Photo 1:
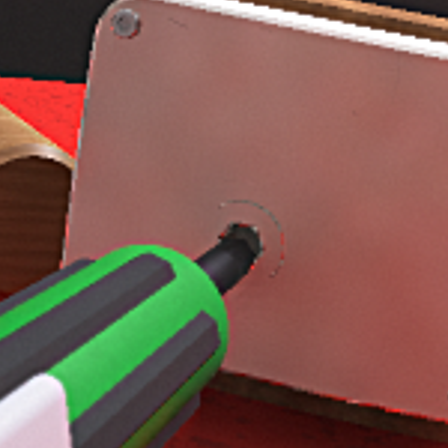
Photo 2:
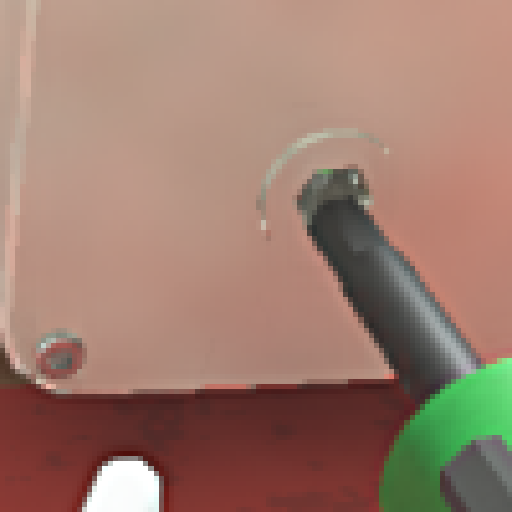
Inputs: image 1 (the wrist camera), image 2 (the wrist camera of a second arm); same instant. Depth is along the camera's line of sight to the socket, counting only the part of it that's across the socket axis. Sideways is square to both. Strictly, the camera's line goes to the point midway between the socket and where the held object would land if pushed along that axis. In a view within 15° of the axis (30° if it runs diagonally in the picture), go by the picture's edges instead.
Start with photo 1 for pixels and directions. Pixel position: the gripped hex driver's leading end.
[236, 255]

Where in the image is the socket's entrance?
[240, 244]

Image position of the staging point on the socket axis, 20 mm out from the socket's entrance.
[201, 275]

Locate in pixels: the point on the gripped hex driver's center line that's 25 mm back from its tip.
[185, 296]

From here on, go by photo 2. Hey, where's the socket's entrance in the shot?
[333, 200]

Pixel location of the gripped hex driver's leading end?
[337, 221]

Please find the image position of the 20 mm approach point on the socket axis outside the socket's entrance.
[411, 312]

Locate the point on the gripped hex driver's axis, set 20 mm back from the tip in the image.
[416, 336]

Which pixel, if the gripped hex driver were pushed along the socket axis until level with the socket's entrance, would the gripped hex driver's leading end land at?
[331, 213]

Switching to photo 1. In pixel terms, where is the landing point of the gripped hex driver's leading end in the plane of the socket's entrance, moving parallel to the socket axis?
[239, 253]

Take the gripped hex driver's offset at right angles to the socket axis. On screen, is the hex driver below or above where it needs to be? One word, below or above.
below

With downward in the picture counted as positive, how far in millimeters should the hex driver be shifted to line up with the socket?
-1.3 mm

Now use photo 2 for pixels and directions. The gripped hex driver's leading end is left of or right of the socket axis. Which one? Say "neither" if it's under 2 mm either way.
neither
